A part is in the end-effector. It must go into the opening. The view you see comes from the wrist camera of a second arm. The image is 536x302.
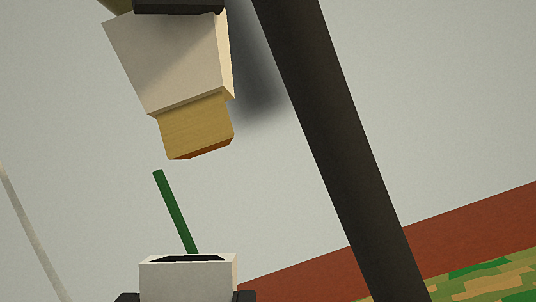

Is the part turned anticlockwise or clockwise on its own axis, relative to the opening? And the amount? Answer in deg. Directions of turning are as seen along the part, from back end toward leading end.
Clockwise, 8°
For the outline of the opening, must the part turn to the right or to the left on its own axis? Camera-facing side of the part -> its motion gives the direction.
Right
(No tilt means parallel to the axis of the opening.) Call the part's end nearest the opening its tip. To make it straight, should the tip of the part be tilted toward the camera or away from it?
The tip should be tilted 16° away from the camera.
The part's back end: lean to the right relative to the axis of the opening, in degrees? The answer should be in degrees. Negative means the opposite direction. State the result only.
-13
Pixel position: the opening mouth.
[189, 258]
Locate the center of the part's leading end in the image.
[205, 150]
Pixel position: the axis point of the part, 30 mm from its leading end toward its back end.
[173, 40]
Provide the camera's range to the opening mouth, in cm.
9.9 cm
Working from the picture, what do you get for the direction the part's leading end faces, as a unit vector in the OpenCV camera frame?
[0.30, 0.94, -0.14]
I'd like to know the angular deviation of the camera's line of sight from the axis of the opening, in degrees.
76°
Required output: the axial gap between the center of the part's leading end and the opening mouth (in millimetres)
26.2 mm
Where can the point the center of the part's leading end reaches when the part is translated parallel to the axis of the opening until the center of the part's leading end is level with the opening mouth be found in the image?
[208, 257]
